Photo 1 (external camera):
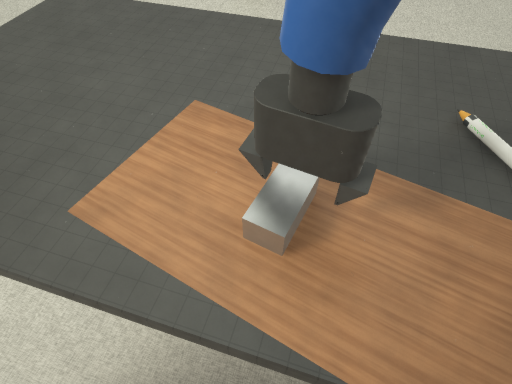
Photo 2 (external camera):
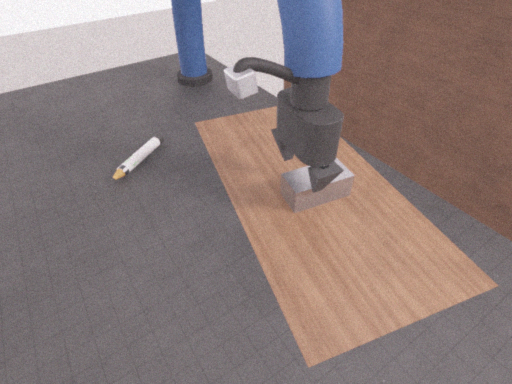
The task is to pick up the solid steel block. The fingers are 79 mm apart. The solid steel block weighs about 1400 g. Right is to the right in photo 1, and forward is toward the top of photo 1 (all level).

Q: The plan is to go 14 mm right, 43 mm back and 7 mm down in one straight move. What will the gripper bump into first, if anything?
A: The solid steel block
